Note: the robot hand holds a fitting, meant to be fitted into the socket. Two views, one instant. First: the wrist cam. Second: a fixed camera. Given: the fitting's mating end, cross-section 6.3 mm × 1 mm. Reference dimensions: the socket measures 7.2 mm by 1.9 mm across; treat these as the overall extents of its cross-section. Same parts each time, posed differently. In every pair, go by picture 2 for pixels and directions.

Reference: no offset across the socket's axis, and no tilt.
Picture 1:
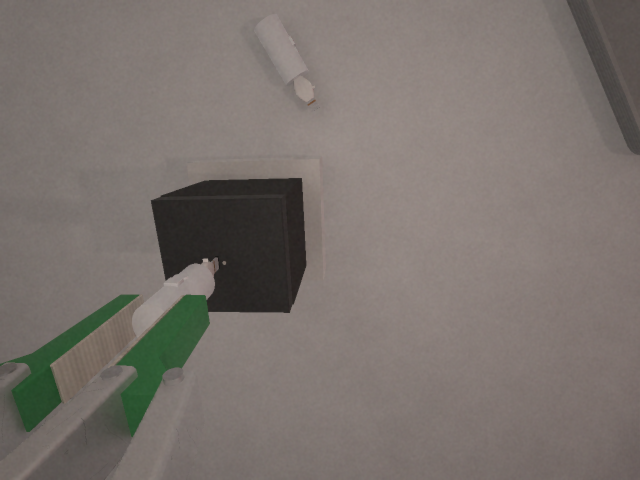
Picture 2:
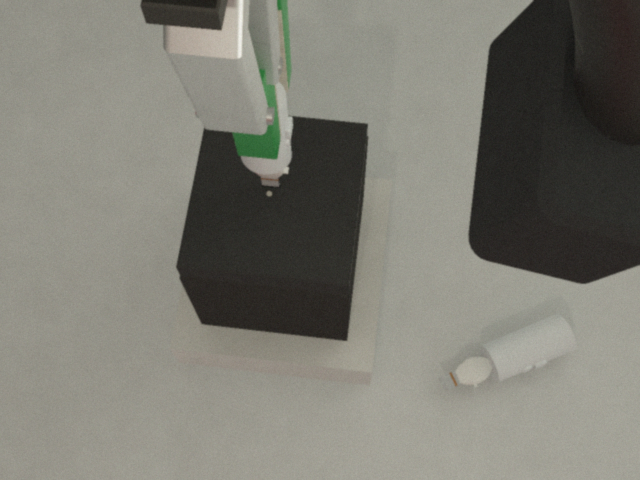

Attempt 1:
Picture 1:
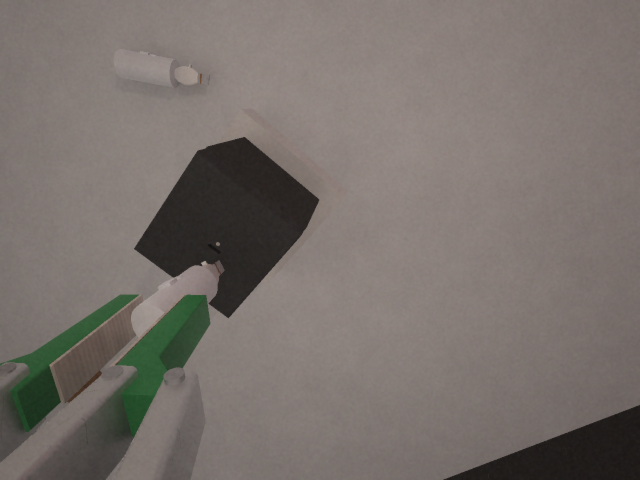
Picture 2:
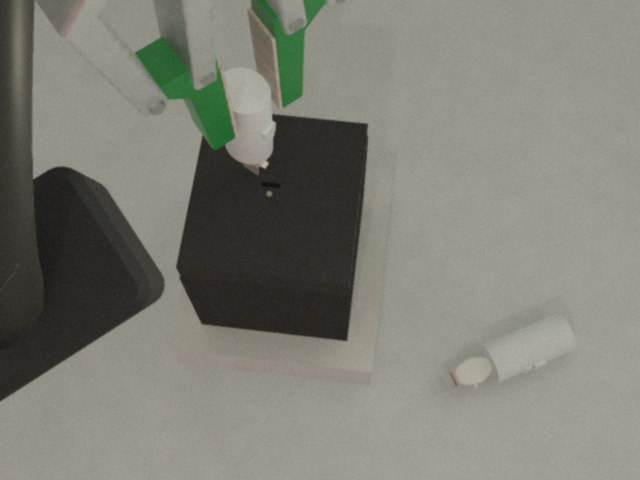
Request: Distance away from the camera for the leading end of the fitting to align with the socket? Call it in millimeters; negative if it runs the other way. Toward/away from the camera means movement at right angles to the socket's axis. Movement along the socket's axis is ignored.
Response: -7.3

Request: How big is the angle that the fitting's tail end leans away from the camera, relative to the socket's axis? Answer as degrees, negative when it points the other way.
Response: -5

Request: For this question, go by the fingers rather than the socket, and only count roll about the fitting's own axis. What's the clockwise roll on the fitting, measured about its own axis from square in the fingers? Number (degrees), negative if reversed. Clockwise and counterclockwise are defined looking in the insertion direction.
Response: -21

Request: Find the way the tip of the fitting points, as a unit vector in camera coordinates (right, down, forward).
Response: [-0.04, 0.32, 0.95]

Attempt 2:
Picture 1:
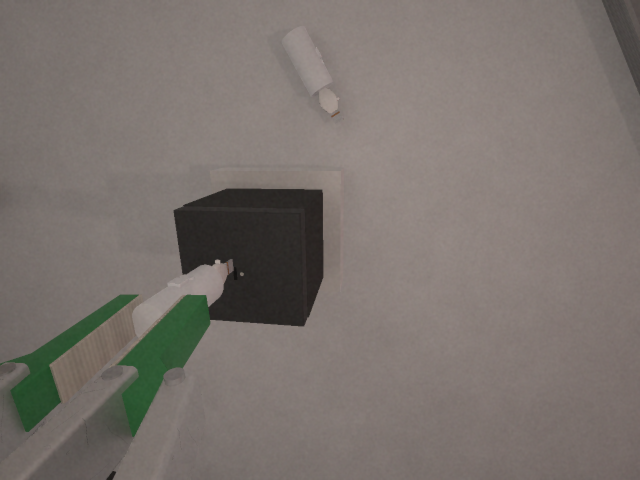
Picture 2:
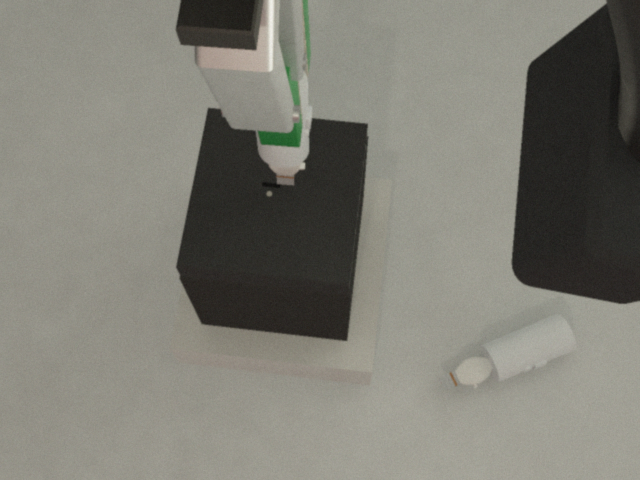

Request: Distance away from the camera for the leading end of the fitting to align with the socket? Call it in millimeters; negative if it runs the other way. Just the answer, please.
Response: 1.1

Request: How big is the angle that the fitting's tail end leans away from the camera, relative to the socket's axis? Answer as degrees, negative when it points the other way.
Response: 4

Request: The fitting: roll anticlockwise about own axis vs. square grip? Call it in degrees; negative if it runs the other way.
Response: 0

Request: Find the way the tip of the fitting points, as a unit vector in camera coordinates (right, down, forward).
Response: [0.00, 0.45, 0.89]

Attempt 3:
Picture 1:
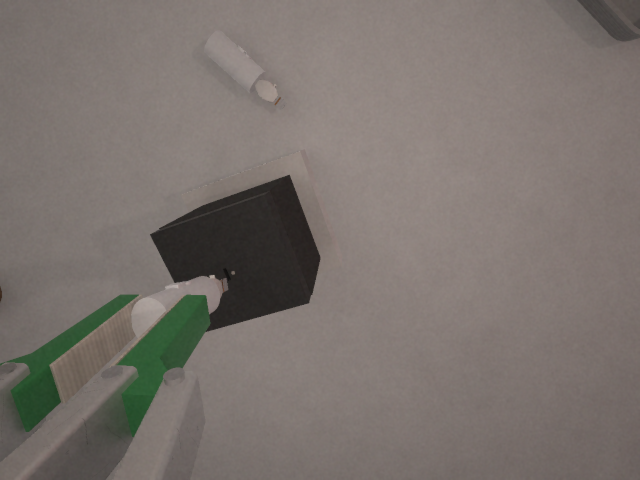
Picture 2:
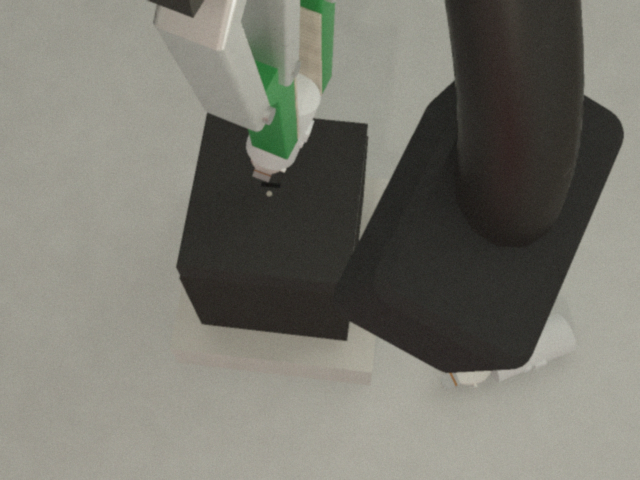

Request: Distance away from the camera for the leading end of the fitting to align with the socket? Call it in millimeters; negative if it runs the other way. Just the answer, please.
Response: -1.2

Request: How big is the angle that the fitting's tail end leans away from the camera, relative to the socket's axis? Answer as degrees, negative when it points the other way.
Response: -4

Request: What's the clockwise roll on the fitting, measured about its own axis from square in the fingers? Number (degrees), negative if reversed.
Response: -8

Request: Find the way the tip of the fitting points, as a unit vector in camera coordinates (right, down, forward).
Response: [-0.22, 0.35, 0.91]

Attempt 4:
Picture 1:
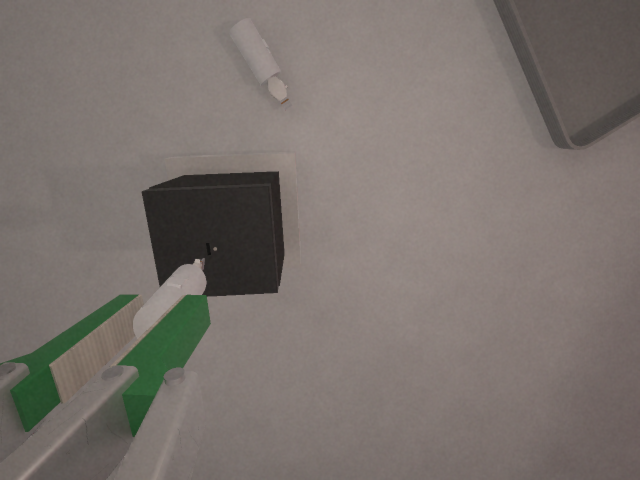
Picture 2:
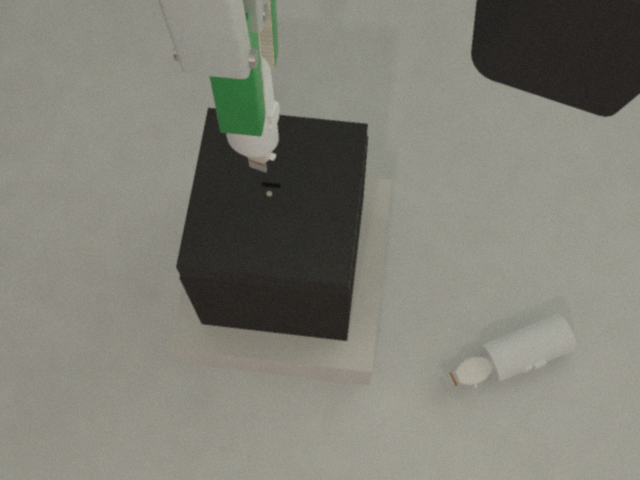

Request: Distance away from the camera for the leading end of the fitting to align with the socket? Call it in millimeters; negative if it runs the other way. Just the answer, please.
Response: -0.7

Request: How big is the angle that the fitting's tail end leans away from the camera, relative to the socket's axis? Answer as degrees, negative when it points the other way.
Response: 0

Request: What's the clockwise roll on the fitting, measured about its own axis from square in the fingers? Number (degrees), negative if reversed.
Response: 15

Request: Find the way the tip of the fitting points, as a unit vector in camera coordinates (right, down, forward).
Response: [0.01, 0.38, 0.92]

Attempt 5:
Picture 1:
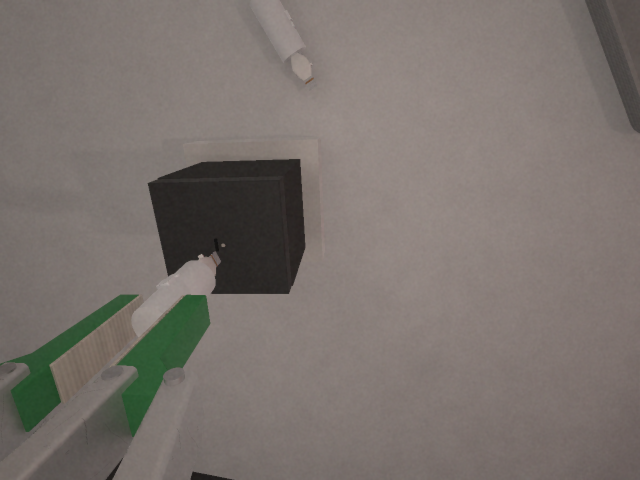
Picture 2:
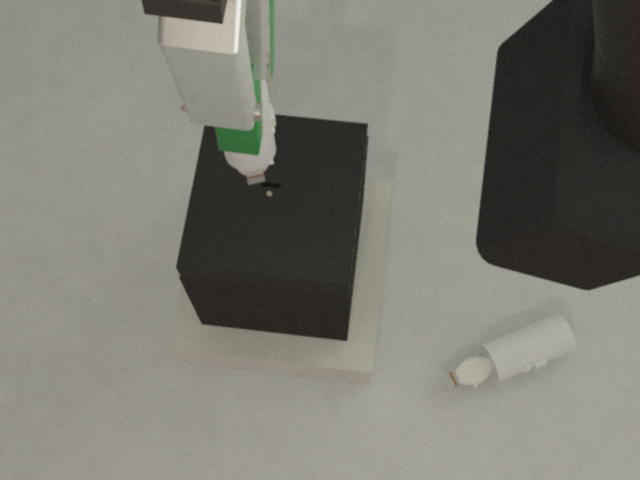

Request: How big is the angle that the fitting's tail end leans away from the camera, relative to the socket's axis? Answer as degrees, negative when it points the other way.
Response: 1

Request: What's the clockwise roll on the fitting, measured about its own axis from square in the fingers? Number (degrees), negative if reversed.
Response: -20

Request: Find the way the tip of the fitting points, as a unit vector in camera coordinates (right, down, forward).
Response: [0.02, 0.39, 0.92]
